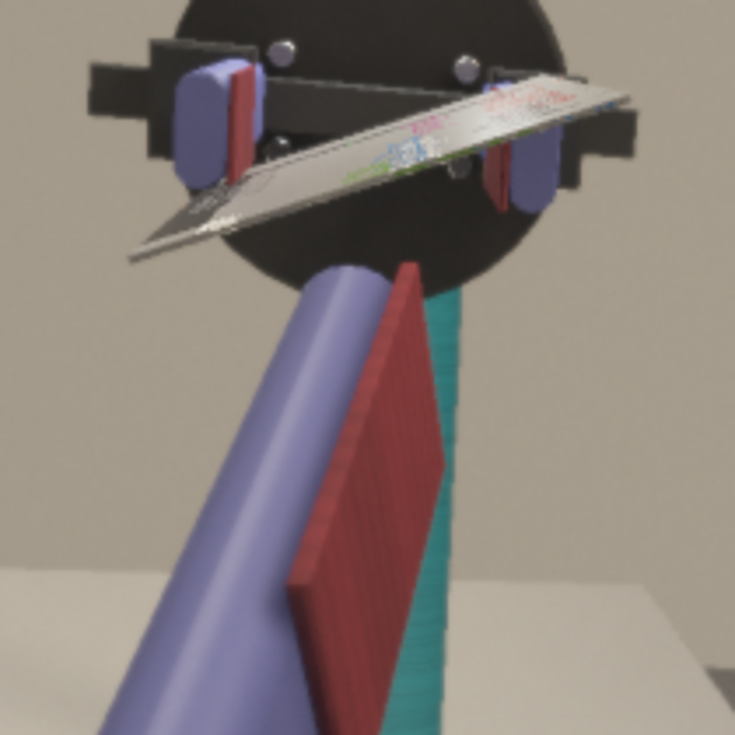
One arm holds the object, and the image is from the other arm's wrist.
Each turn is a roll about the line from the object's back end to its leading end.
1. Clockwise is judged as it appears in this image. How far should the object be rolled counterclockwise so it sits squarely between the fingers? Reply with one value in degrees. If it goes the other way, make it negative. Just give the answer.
-22.4
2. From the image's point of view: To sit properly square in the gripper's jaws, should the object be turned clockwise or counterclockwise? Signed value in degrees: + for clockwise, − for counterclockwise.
+22.4
